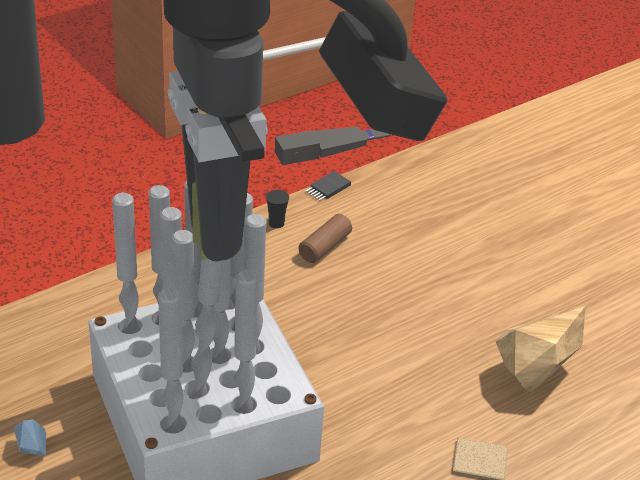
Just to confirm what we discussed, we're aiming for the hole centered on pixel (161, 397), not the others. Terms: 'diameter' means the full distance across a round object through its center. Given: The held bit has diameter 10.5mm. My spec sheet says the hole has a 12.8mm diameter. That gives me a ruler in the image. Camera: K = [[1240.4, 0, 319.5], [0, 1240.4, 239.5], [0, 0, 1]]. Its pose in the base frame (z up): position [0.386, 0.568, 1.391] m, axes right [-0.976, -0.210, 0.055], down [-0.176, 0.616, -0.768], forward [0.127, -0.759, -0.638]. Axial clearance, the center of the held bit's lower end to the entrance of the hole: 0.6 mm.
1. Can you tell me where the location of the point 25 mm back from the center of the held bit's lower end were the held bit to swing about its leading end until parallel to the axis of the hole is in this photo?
(197, 360)
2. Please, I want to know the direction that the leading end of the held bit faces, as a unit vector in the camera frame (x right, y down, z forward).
[-0.14, 0.78, 0.61]
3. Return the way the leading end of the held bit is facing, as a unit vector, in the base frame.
[0.07, 0.05, -1.00]
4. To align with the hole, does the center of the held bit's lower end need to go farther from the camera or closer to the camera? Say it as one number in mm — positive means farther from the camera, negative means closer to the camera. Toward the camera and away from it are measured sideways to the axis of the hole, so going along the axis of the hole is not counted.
-0.4
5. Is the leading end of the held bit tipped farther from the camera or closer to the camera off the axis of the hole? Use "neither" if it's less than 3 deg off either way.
neither
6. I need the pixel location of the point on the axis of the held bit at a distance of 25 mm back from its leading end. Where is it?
(201, 359)
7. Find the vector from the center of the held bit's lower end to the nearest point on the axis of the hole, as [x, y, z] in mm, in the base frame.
[17.4, 6.1, 0.0]
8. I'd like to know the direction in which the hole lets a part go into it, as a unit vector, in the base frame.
[0.00, 0.00, -1.00]
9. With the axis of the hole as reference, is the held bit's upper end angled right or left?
right
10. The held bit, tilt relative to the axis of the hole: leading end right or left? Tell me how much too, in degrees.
5 deg left
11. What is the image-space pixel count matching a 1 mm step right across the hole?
2.0
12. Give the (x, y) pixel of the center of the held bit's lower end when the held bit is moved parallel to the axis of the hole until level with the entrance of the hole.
(198, 395)
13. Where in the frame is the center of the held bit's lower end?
(198, 394)
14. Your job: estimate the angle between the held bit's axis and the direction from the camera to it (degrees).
45
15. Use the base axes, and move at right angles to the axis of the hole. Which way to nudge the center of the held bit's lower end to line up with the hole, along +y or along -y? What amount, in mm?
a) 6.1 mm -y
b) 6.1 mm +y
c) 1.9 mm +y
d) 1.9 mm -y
b
